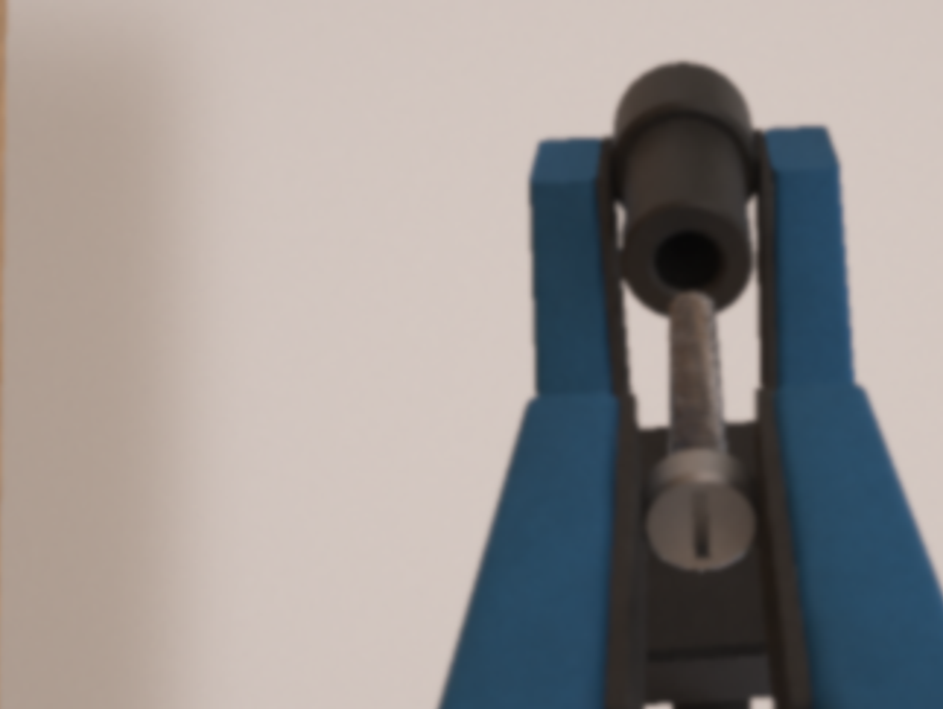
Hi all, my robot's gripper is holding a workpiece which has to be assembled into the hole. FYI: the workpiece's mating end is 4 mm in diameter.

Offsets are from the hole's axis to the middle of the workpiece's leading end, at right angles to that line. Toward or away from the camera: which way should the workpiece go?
Toward the camera

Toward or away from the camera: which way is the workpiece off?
Away from the camera
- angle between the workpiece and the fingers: 0°
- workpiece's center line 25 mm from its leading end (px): [699, 492]
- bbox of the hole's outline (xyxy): [653, 233, 721, 294]
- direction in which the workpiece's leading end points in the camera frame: [-0.02, -0.51, 0.86]
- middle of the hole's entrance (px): [687, 264]
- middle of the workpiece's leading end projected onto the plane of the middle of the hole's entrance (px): [691, 298]
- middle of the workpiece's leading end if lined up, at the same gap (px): [688, 278]
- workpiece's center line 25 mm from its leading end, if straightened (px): [699, 492]

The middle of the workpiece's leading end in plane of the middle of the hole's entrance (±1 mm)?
no
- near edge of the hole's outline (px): [686, 233]

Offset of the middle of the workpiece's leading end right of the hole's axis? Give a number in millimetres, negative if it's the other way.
0.2
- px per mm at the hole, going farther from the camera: 11.2

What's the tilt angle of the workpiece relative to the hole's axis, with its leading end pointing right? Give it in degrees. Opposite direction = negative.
0
